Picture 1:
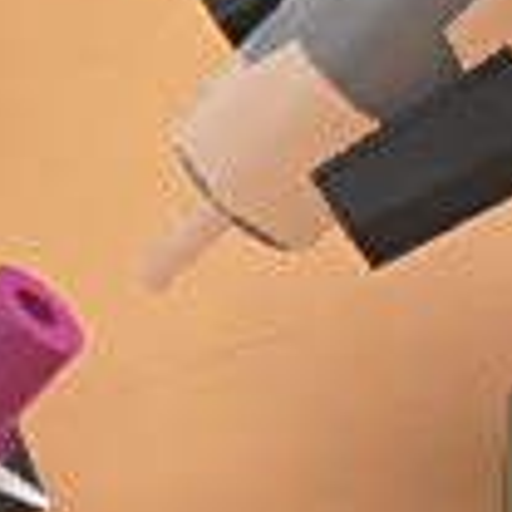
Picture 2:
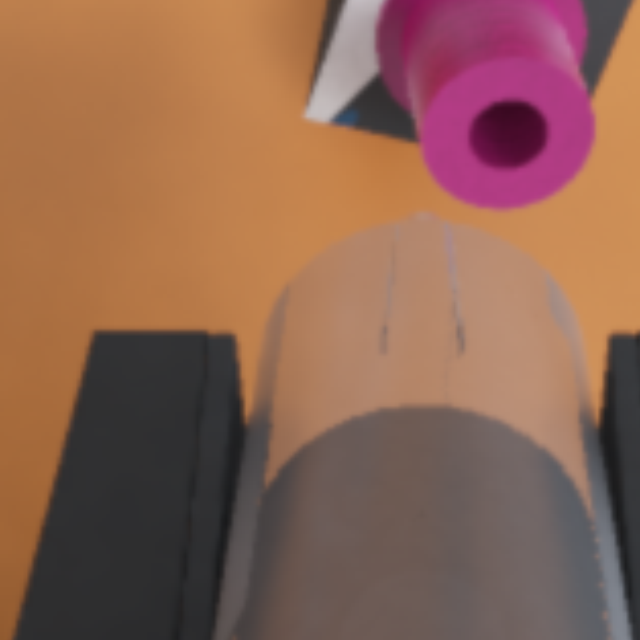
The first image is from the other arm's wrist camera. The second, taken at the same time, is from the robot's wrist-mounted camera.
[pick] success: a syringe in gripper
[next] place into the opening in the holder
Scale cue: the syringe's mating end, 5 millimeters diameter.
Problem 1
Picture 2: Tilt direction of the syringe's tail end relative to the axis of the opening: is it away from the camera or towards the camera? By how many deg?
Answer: 9° towards
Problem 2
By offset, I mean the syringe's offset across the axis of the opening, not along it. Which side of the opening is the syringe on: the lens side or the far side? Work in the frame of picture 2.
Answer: the lens side
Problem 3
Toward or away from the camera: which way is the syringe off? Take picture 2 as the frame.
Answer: Toward the camera
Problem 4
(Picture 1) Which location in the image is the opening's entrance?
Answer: (37, 307)
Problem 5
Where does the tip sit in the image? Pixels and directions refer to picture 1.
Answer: (149, 276)
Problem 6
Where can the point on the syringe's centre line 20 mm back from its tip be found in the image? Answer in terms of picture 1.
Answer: (272, 151)
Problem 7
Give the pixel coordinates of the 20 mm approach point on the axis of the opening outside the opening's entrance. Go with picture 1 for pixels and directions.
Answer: (159, 174)
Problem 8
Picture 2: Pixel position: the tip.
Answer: (422, 239)
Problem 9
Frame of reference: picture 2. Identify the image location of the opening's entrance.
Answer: (508, 134)
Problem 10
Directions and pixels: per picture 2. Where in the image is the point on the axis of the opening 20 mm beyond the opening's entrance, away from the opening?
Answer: (557, 306)
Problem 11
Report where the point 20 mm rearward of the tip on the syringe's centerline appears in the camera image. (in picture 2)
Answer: (422, 410)
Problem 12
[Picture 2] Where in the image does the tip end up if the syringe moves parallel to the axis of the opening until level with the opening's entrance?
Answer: (403, 137)
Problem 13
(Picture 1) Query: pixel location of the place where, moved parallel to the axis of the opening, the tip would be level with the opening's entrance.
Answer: (71, 360)
